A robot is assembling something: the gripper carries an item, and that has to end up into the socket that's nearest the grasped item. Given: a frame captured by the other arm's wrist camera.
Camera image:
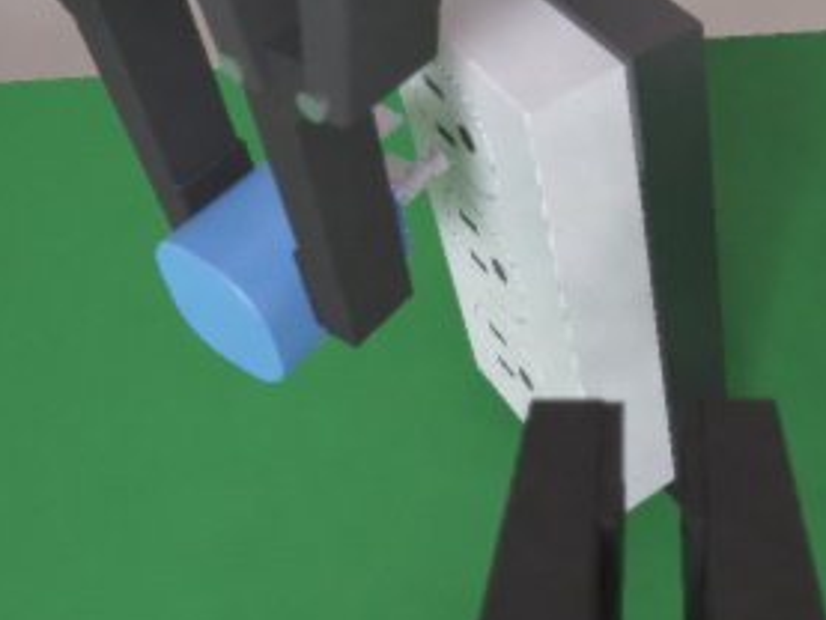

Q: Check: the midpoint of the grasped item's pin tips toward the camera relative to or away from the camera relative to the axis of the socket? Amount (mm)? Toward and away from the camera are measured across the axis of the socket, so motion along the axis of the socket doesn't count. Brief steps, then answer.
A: Leading end at [417, 145], socket at [452, 124]
Gap along the axis ≈ 8.9 mm
Pushed straight in, it lands at [457, 125]
Its miss has a component of 3.9 px toward the camera
Scale that way ≈ 1.39 px/mm
Offset = 3.9 / 1.39 = 2.8 mm
Answer: Toward, 2.8 mm
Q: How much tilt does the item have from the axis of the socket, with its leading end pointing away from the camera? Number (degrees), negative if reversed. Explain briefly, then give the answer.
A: If it were straight, the item would be seen about 76° from end-on
It's seen about 61° from end-on
Its rear end leans 76 - 61 = 15° toward the camera, so its leading end points away from the camera
Answer: +15
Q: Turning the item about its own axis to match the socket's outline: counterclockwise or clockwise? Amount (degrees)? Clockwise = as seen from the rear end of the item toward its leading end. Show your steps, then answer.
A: Across its leading end, its midline runs from [386, 130] to [449, 161]
Matched to the socket, that would run from [386, 132] to [449, 159]
So it's rolled about 2° clockwise
Answer: Counterclockwise, 2°
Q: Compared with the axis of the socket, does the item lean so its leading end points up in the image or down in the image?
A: Up
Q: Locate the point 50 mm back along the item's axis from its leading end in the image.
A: [218, 314]
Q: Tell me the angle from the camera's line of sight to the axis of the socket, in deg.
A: 74°
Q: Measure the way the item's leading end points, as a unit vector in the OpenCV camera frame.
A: [0.56, -0.58, 0.59]
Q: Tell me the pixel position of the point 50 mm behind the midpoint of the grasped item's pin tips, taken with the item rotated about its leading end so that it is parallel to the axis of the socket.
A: [170, 270]
